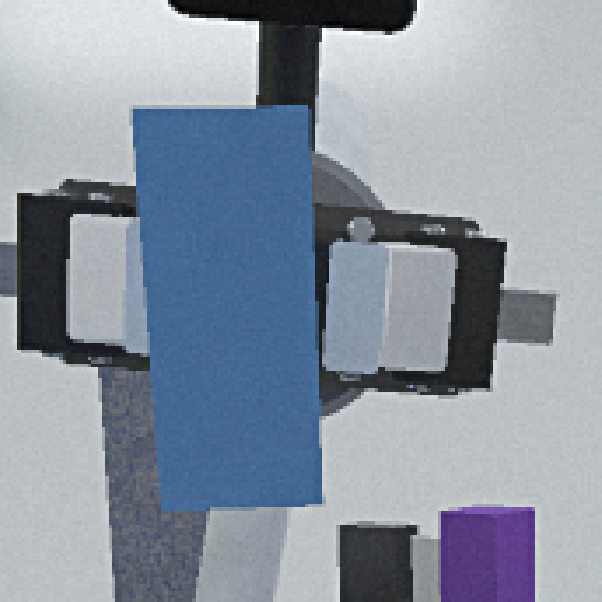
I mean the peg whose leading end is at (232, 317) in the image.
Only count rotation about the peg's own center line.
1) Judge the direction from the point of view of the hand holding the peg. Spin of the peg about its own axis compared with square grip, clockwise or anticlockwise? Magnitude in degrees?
clockwise, 6.3°
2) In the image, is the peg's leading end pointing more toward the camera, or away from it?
toward
